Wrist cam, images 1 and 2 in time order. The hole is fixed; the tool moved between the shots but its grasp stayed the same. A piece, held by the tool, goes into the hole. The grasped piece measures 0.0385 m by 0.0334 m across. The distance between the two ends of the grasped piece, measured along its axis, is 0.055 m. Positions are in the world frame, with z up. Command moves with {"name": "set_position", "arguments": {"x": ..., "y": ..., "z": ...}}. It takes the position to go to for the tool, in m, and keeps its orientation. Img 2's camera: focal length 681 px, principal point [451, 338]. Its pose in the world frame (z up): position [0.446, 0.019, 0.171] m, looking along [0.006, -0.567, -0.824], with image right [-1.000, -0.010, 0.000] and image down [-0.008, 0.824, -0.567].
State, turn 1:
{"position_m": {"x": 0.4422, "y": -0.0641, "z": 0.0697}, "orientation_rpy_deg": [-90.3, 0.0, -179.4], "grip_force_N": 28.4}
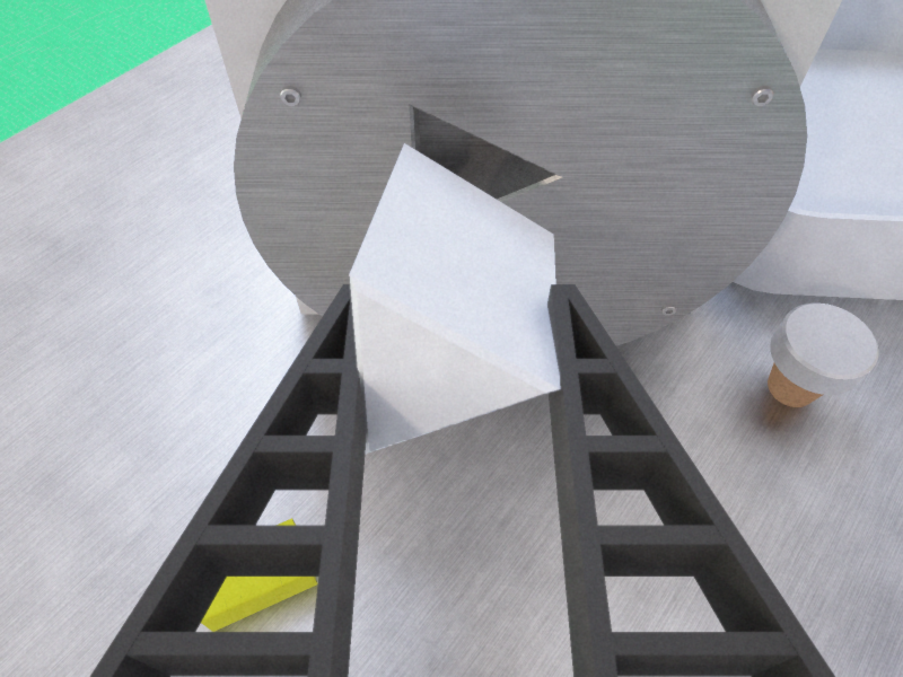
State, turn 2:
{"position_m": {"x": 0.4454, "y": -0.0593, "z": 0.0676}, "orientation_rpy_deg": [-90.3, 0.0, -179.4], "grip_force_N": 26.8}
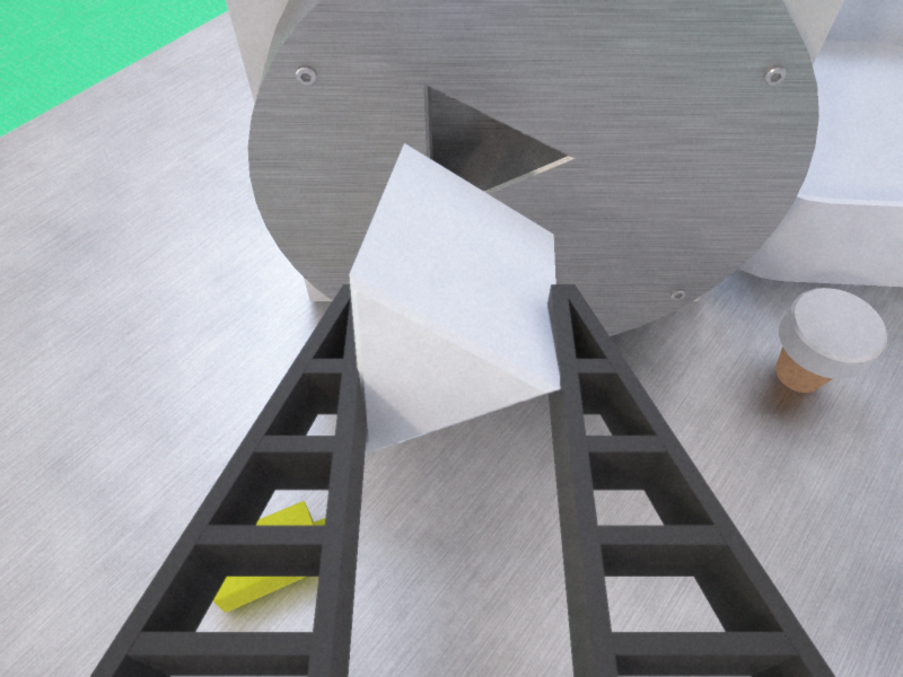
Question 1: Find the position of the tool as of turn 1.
{"x": 0.4422, "y": -0.0641, "z": 0.0697}
